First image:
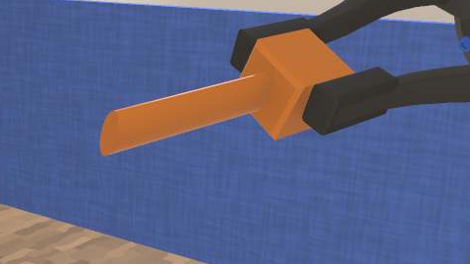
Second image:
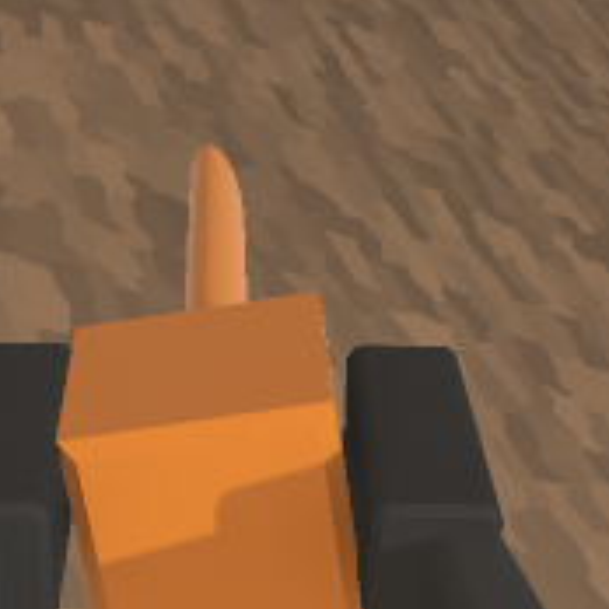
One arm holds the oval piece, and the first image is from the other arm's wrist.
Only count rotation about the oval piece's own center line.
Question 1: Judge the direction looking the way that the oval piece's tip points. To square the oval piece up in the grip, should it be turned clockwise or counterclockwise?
clockwise
